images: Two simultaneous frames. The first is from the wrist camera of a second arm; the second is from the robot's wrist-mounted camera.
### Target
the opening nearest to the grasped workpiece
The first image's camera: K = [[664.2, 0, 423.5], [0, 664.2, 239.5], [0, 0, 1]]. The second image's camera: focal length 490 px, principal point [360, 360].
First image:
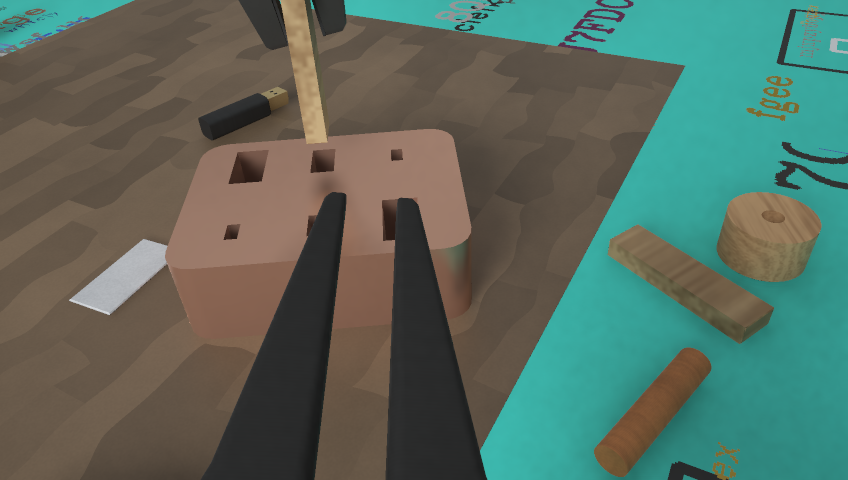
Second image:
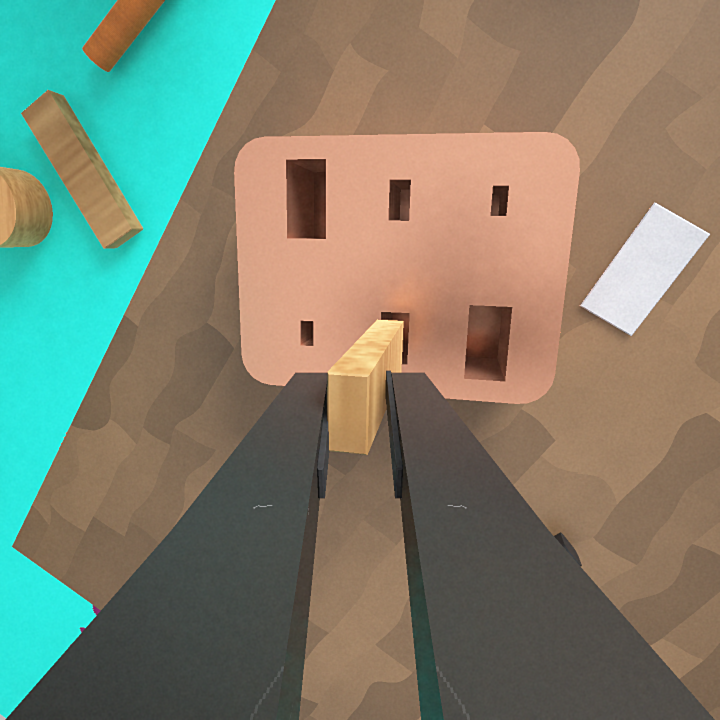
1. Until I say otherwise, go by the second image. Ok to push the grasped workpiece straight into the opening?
Yes. It's lined up and straight, so push it straight in.
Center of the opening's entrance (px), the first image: [323, 160]
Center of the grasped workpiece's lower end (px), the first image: [318, 133]
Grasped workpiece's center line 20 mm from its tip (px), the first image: [309, 80]
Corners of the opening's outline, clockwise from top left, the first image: [313, 150], [335, 148], [333, 171], [310, 172]
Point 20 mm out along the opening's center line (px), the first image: [314, 110]
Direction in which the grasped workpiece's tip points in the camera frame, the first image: [0.05, 0.78, 0.62]
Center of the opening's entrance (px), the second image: [394, 338]
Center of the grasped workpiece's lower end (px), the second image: [389, 345]
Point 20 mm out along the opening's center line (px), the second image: [384, 353]
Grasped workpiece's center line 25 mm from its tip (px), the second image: [374, 369]
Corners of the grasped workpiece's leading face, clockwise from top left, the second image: [377, 319], [403, 320], [401, 371], [376, 370]
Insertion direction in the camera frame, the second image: [0.19, -0.24, 0.95]
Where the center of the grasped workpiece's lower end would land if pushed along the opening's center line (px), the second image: [394, 338]
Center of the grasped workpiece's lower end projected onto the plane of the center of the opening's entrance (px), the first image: [323, 160]
